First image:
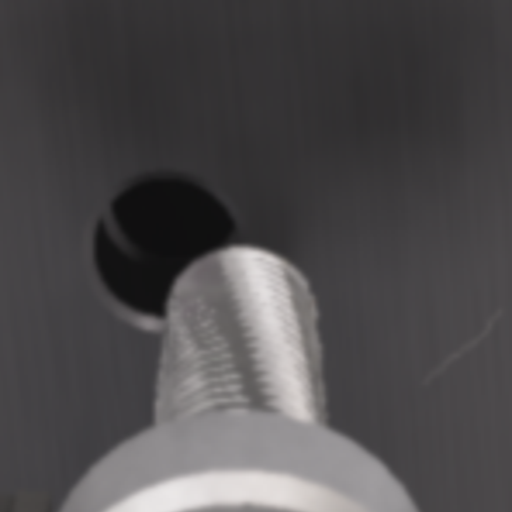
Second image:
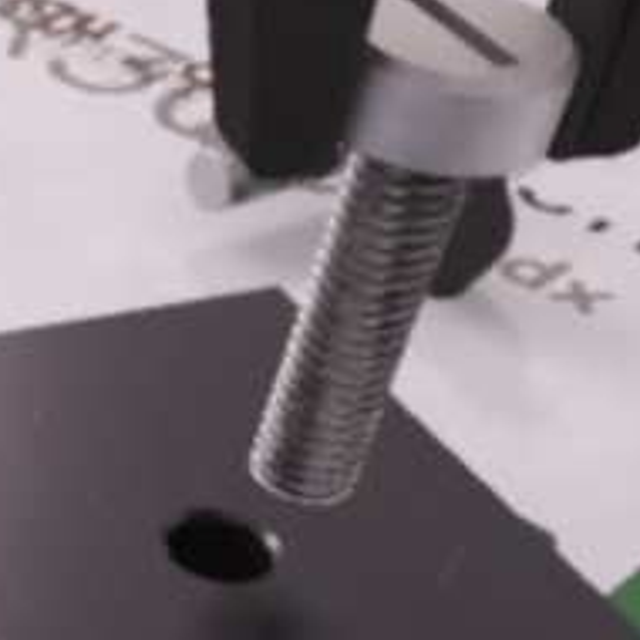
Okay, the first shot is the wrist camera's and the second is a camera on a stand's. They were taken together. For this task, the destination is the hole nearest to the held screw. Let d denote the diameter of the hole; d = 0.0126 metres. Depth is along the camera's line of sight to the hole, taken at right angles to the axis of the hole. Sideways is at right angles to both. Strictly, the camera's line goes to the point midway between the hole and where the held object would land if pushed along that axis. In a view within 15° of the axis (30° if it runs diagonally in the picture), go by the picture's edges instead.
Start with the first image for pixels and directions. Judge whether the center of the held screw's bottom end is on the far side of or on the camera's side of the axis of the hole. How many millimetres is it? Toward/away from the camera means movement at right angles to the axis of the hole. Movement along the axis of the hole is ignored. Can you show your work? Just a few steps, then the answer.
The first image: leading end at [241, 315], hole at [166, 252]
The second image: leading end at [300, 475], hole at [220, 545]
Let g be the gap along the axis, d the offset away from the first image's camera, and s the offset to the right in the first image
s ≈ 6.7 mm
In the first image it looks 3.9 mm out along the axis: 0.28 g + 0.96 d - 0.07 s = 3.9
In the second image it looks 9.9 mm out along the axis: 0.79 g - 0.54 d + 0.28 s = 9.9
Solving: g = 11.1 mm, d = 1.3 mm
Answer: far side, 1.3 mm
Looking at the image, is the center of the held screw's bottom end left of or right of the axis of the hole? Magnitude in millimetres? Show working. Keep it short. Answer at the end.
Leading end at [241, 315], hole at [166, 252]
Gap along the axis ≈ 11.0 mm
Pushed straight in, it lands at [243, 275]
Its miss has a component of 79.1 px right
Scale that way ≈ 11.89 px/mm
Offset = 79.1 / 11.89 = 6.7 mm
Answer: right, 6.7 mm
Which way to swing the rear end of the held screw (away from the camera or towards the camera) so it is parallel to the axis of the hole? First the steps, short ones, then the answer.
Leading end at [241, 315]
30 mm back along its center line: [239, 474]
If it were straight, that would be at [233, 455]
The difference has a component of 17.7 px away from the camera
At about 14.23 px/mm, that's 17.7 / 14.23 = 1.2 mm
Its rear end leans asin(1.2 / 30) = 2° that way, so its leading end points towards the camera
Answer: towards
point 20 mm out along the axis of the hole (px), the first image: [152, 325]
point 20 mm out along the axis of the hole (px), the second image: [258, 407]
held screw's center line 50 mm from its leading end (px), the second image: [440, 79]
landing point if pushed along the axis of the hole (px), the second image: [278, 549]
